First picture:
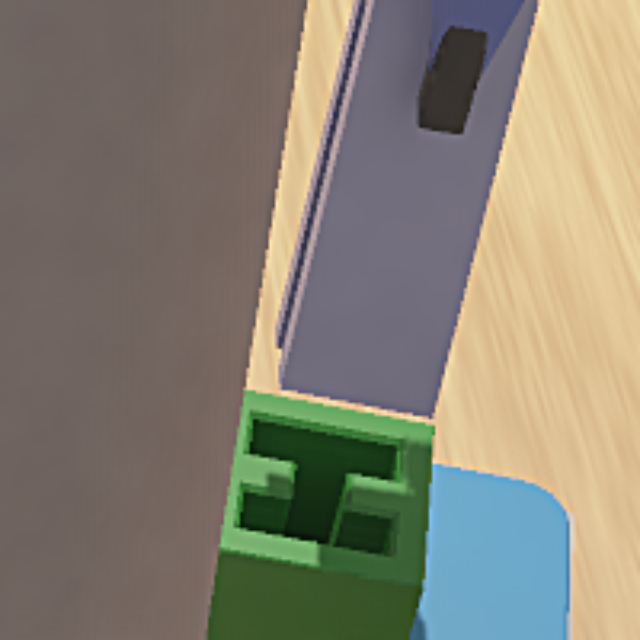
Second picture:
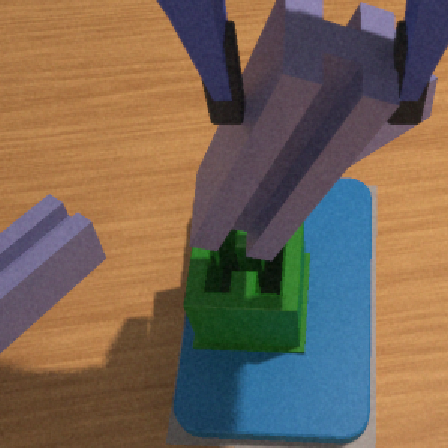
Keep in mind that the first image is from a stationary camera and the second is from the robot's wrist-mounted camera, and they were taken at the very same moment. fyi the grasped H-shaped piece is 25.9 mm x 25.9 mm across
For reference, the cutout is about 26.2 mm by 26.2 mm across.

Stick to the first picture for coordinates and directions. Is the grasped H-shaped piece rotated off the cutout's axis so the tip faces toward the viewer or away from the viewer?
toward
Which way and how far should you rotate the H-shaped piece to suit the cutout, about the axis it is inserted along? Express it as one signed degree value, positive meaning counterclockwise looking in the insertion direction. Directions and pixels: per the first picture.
-2.6°
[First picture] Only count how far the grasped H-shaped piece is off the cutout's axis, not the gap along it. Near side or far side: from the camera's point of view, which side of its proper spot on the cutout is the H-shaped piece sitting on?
Near side
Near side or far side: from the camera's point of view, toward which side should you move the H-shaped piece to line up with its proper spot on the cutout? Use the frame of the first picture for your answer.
Far side
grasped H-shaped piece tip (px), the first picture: (352, 373)
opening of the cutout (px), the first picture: (321, 482)
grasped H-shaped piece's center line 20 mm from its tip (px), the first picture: (379, 263)
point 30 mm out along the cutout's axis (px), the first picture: (353, 360)
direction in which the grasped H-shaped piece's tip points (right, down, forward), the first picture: [-0.23, 0.95, 0.23]
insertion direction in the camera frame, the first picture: [-0.19, 0.79, 0.58]
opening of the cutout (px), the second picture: (245, 257)
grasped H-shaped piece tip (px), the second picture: (233, 216)
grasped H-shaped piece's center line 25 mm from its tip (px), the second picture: (258, 177)
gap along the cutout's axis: 2.80 cm
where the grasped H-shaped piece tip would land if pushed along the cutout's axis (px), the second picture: (242, 258)
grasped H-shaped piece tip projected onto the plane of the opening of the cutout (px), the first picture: (321, 487)
